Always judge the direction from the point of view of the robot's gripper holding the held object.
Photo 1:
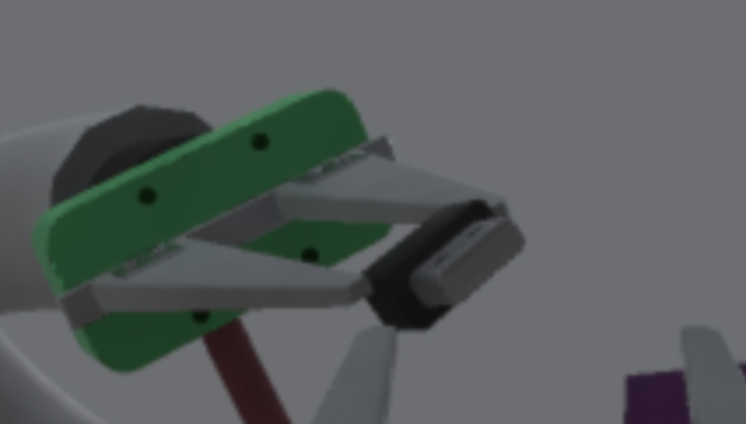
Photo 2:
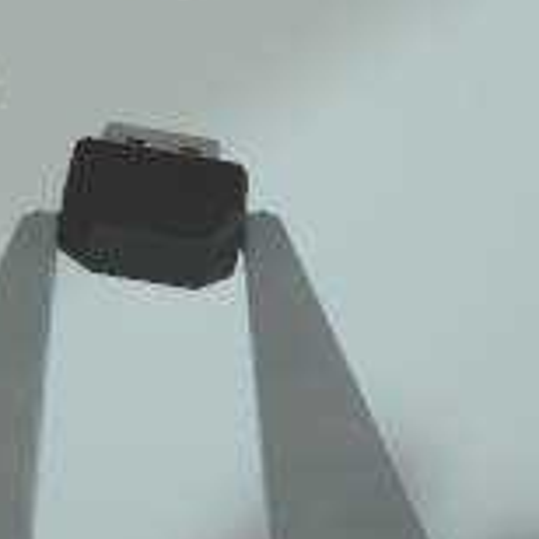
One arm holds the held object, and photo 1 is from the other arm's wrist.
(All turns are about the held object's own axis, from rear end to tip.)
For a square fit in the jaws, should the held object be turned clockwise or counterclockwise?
Counterclockwise
